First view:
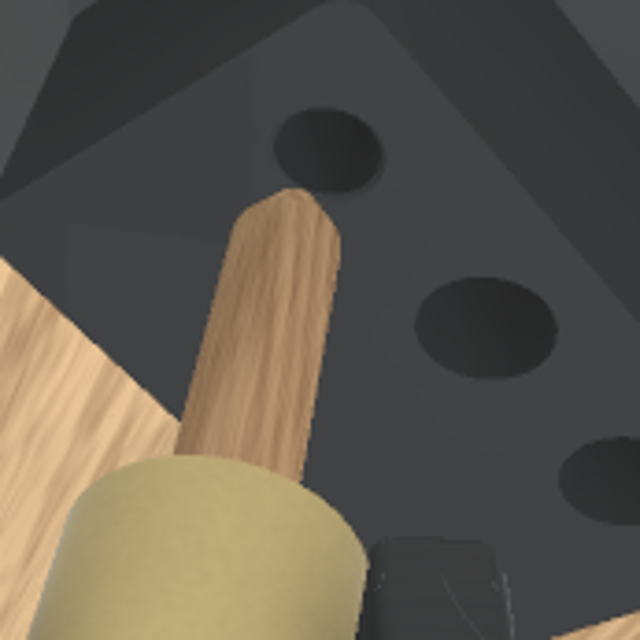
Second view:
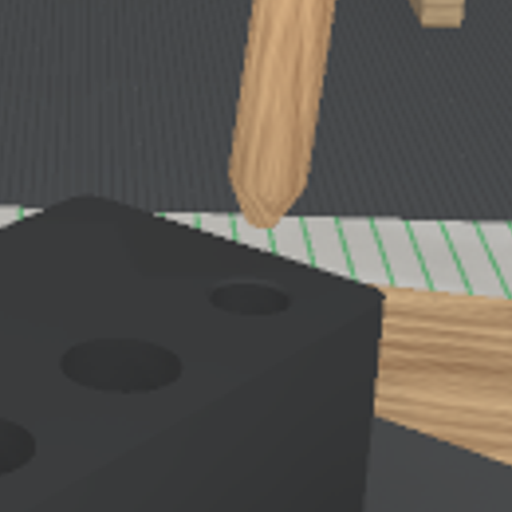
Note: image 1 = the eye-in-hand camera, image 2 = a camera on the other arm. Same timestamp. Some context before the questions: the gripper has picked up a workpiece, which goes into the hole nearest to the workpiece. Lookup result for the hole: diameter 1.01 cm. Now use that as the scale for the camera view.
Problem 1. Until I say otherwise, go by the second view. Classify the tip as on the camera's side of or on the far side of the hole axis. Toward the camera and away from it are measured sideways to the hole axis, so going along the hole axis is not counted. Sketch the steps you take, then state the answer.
The second view: tip at (261, 222), hole at (249, 296)
The first view: tip at (294, 205), hole at (326, 155)
Let g be the gap along the axis, d the offset away from the second view's camera, and s the offset to the right in the second view
s ≈ 0.7 mm
In the second view it looks 9.1 mm out along the axis: 0.91 g + 0.41 d = 9.1
In the first view it looks -1.8 mm across the axis (right is positive): -0.99 d + 0.15 s = -1.8
Solving: g = 9.1 mm, d = 1.9 mm
Answer: Far side
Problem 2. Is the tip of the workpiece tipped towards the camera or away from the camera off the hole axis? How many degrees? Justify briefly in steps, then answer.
Tip at (261, 222)
20 mm back along its center line: (284, 68)
If it were straight, that would be at (272, 67)
The difference has a component of 0.0 px away from the camera
At about 2.58 px/mm, that's 0.0 / 2.58 = 0.0 mm
Its back end leans asin(0.0 / 20) = 0° that way
Answer: 0°
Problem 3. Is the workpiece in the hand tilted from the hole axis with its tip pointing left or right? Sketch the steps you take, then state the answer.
Tip at (261, 222)
20 mm back along its center line: (284, 68)
If it were straight, that would be at (272, 67)
The difference has a component of 11.9 px right
At about 8.42 px/mm, that's 11.9 / 8.42 = 1.4 mm
Its back end leans asin(1.4 / 20) = 4° that way, so its tip points left
Answer: Left
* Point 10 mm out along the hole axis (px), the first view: (311, 224)
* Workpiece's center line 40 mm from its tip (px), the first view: (220, 538)
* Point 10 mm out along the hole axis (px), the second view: (255, 221)
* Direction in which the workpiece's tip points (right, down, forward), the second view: [-0.11, 0.91, 0.40]
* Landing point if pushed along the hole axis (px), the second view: (256, 290)
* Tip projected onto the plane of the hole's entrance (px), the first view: (309, 143)
